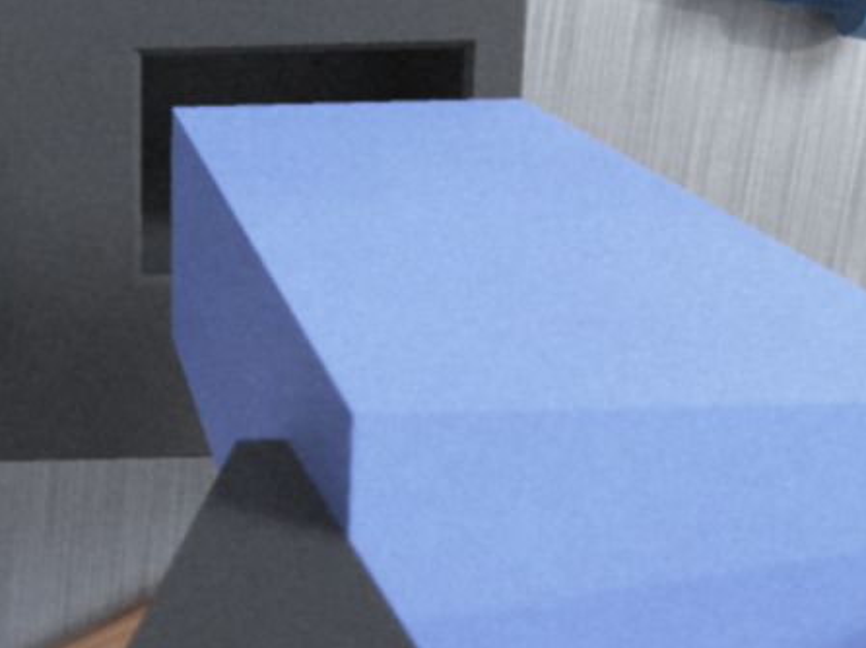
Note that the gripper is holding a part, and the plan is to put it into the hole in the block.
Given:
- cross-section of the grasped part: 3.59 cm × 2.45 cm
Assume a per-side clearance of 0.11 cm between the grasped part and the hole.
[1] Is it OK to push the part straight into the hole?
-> Yes. It's lined up and straight, so slide it straight in.

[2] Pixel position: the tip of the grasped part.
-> (343,219)

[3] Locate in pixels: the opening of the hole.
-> (301,164)

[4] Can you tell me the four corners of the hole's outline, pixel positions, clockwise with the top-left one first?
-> (141,56), (466,48), (457,268), (142,276)

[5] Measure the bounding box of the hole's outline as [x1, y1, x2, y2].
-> [141, 48, 466, 276]

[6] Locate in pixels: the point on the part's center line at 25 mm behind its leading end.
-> (395,280)

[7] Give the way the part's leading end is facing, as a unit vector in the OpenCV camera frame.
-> [0.01, -0.26, 0.96]

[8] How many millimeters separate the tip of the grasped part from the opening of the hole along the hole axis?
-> Can't tell exactly when looking along the axis: about 25 to 48 mm. A look from the side would help.

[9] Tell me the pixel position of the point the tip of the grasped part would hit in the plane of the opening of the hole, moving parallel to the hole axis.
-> (299,168)

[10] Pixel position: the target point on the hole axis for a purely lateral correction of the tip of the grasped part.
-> (346,214)

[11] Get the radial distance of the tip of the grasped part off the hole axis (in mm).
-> 0.6
